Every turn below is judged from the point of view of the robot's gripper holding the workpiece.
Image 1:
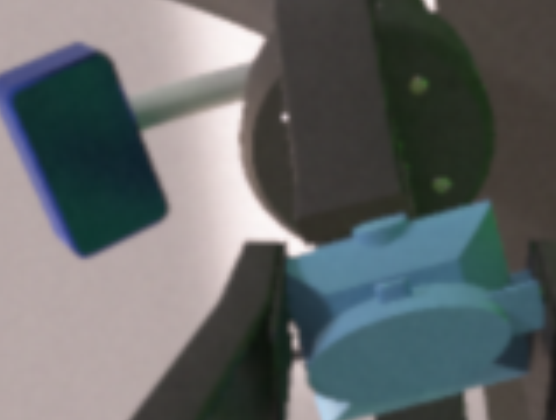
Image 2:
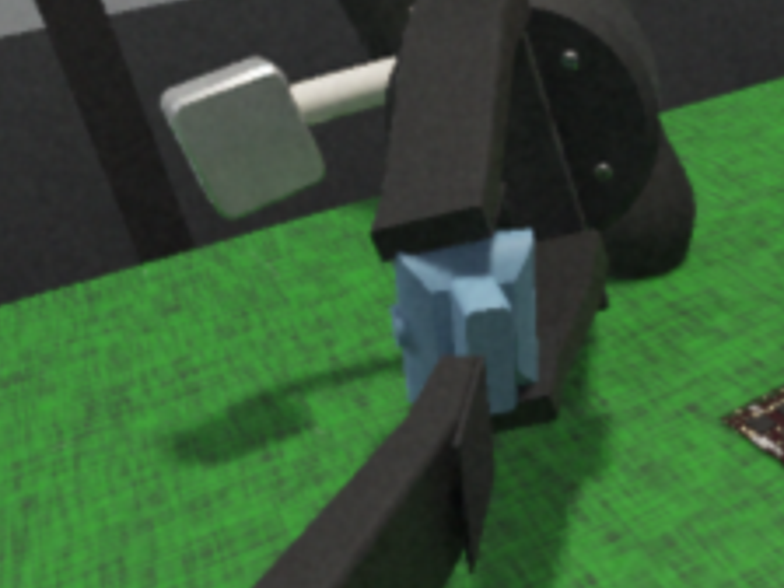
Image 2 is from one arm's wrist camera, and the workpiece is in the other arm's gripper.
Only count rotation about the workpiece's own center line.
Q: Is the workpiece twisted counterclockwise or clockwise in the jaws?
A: counterclockwise
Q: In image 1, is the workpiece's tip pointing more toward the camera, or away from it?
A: away
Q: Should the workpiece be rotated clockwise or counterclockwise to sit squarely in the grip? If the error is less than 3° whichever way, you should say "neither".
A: clockwise
